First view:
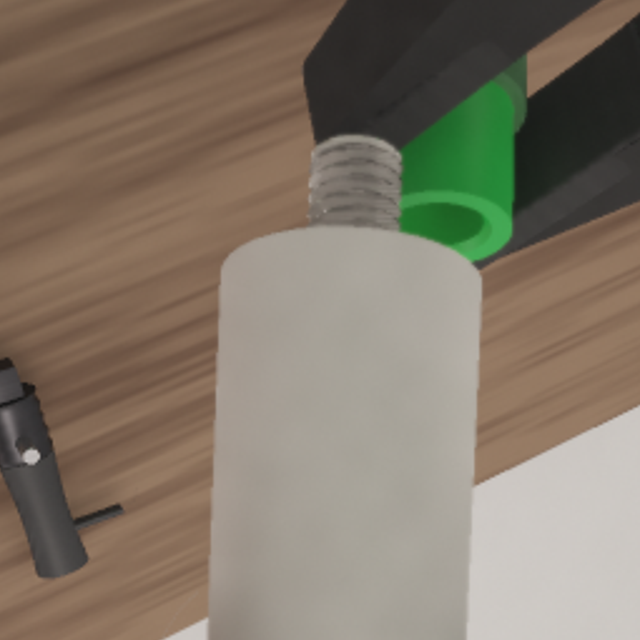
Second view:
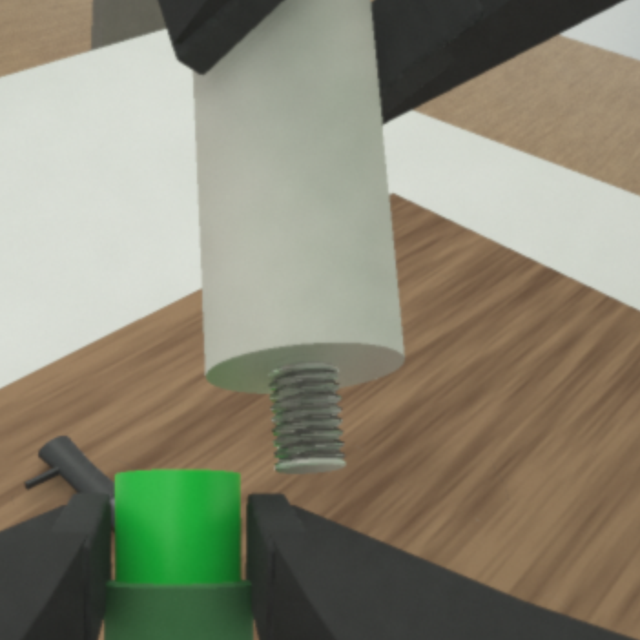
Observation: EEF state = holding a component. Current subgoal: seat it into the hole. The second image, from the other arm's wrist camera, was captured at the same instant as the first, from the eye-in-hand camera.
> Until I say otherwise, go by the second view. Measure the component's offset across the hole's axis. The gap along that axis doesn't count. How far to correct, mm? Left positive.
18.3 mm
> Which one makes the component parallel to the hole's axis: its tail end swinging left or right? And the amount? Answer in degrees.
right, 3°
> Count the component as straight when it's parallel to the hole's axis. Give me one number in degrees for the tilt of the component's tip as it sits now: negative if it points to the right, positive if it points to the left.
-3°
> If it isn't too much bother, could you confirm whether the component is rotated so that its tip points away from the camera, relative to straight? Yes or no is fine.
No
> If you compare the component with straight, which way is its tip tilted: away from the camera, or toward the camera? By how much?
Toward the camera, 3 degrees
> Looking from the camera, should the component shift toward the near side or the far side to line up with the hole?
Far side
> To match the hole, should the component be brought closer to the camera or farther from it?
Farther
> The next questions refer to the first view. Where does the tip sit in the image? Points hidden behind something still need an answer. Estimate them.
[356, 157]
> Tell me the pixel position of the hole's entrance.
[438, 230]
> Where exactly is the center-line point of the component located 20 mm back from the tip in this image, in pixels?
[349, 342]
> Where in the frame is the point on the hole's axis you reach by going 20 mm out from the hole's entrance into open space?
[434, 391]
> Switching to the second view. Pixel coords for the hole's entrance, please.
[178, 474]
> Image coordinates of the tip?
[310, 469]
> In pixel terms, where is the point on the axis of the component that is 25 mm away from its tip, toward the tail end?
[298, 293]
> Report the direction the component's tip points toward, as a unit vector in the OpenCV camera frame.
[0.05, 0.99, -0.12]
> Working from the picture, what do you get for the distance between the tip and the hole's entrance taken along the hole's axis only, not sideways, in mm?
0.4 mm
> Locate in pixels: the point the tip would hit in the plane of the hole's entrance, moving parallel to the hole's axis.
[310, 472]
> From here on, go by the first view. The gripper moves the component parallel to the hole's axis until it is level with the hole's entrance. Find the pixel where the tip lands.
[356, 153]
